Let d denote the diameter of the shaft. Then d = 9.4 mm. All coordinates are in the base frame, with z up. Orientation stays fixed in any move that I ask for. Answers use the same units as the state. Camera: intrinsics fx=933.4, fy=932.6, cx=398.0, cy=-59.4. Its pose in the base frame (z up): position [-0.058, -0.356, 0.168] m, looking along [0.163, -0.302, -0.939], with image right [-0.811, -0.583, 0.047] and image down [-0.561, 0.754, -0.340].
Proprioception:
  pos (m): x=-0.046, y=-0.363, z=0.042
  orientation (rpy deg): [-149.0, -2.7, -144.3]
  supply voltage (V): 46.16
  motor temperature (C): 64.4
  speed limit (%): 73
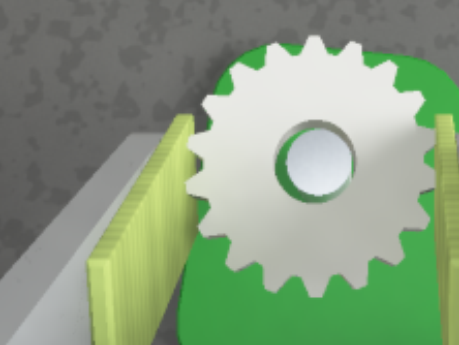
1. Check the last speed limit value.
73%
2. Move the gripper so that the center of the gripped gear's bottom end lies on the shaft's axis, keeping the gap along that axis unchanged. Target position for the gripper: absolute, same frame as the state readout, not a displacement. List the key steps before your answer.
Now at x=-0.046, y=-0.363, z=0.042
Move by x=0.001, y=-0.002, z=0.000
x: -0.046 + 0.001 = -0.045
y: -0.363 - 0.002 = -0.365
z: 0.042 + 0.000 = 0.042
=> x=-0.045, y=-0.365, z=0.042
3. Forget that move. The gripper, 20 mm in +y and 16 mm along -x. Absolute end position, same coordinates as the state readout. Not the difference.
x=-0.062, y=-0.343, z=0.042
